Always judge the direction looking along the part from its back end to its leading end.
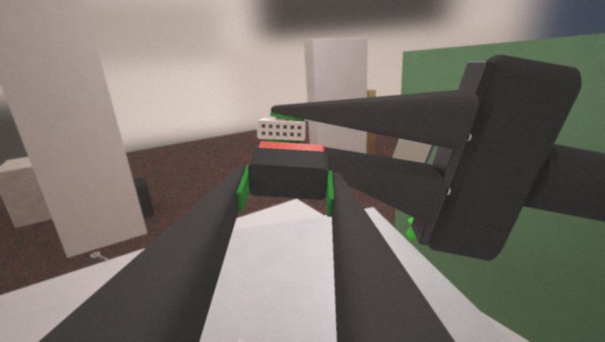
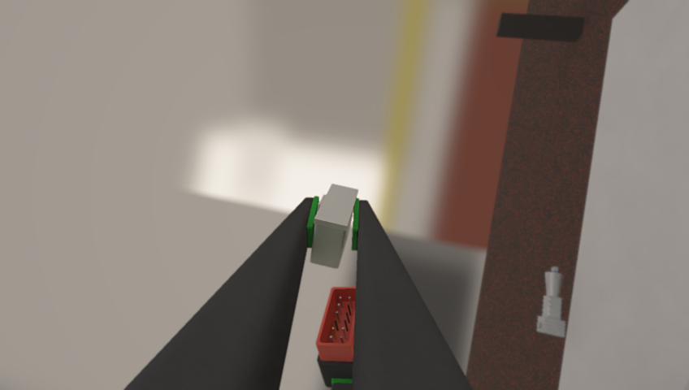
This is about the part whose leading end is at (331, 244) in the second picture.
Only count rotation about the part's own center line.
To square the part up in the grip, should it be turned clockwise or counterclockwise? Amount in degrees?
counterclockwise, 7°
